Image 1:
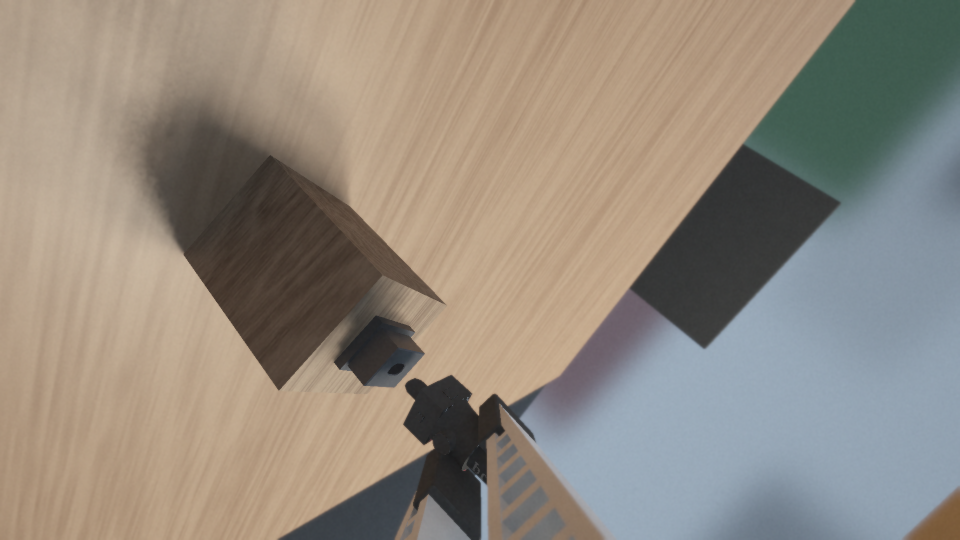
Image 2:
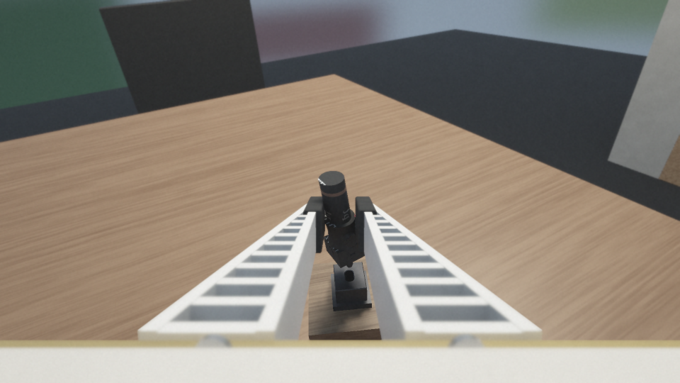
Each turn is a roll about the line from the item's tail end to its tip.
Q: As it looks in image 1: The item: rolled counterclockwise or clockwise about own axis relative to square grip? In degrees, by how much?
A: counterclockwise, 28 degrees
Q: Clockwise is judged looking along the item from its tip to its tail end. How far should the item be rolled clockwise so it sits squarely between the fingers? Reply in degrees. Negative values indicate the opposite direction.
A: -28
